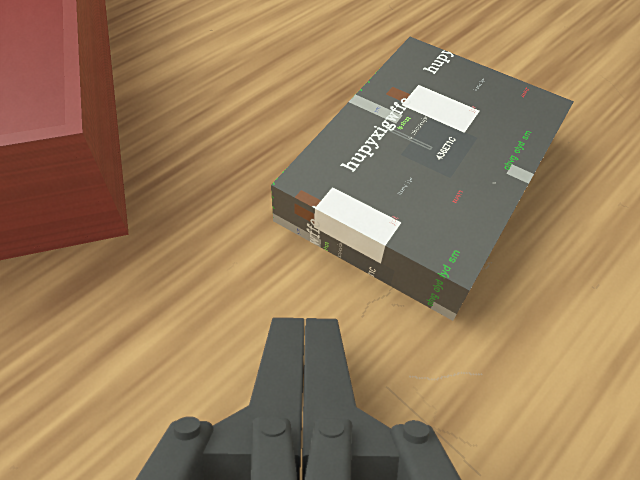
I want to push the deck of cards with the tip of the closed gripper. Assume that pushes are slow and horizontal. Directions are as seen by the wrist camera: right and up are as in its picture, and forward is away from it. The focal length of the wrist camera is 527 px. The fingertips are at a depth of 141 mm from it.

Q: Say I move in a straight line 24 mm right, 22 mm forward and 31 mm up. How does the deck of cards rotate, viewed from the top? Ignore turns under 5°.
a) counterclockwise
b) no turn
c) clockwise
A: b

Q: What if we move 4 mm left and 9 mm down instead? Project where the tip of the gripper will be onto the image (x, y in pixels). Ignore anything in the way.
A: (289, 373)

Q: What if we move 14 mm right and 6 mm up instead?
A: (358, 315)

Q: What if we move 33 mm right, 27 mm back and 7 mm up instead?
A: (451, 328)
